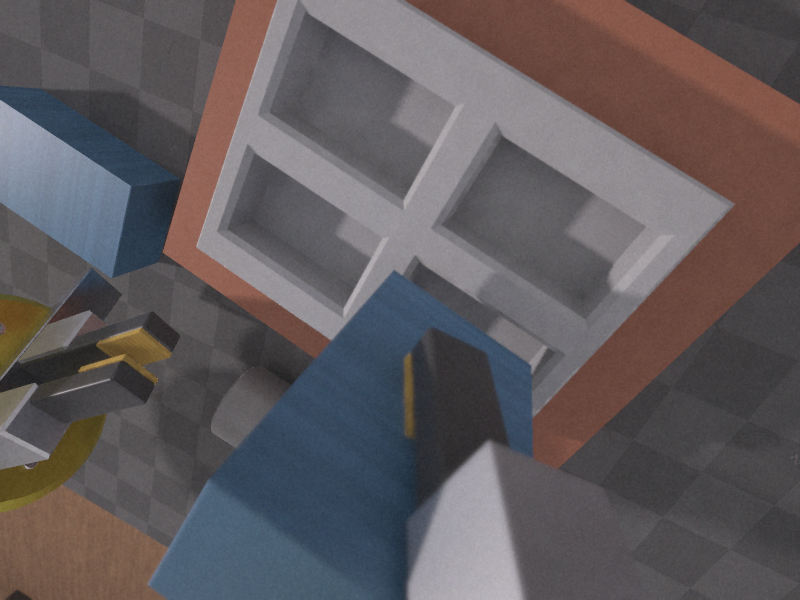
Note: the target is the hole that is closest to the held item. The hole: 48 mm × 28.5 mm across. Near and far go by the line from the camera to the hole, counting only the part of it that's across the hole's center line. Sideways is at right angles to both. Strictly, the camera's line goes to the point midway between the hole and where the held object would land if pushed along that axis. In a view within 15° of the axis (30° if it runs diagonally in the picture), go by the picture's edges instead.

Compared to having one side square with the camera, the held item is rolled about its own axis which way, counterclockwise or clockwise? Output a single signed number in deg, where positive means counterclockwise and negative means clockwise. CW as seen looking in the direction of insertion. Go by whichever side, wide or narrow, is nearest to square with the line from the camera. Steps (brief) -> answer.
Across its tip, its midline runs from (371, 304) to (502, 395)
Square to the camera, that would run from (363, 320) to (512, 380)
So it's rolled about 15° clockwise
Final answer: -15

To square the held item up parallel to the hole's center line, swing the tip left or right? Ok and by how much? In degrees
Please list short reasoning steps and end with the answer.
Tip at (436, 349)
50 mm back along its center line: (388, 473)
If it were straight, that would be at (374, 467)
The difference has a component of 15.5 px right
At about 5.41 px/mm, that's 15.5 / 5.41 = 2.9 mm
Its rear end leans asin(2.9 / 50) = 3° that way, so its tip points left
Final answer: 3° right

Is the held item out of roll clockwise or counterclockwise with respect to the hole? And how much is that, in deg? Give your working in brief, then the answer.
Across its tip, its midline runs from (371, 304) to (502, 395)
Matched to the hole, that would run from (369, 306) to (504, 393)
So it's rolled about 3° clockwise
Final answer: 3° clockwise

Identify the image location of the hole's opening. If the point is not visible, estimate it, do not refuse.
(459, 344)

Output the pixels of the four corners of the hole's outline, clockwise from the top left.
(417, 263), (555, 355), (499, 419), (374, 333)

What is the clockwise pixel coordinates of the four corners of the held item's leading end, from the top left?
(394, 269), (531, 364), (475, 423), (350, 336)

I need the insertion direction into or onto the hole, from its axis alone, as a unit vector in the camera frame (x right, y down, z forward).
[0.31, -0.34, 0.89]

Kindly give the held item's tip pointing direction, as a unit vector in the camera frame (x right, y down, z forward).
[0.25, -0.36, 0.90]

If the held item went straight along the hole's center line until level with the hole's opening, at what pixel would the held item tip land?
(444, 334)

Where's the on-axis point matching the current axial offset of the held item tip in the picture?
(452, 359)

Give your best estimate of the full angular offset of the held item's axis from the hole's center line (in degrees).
3
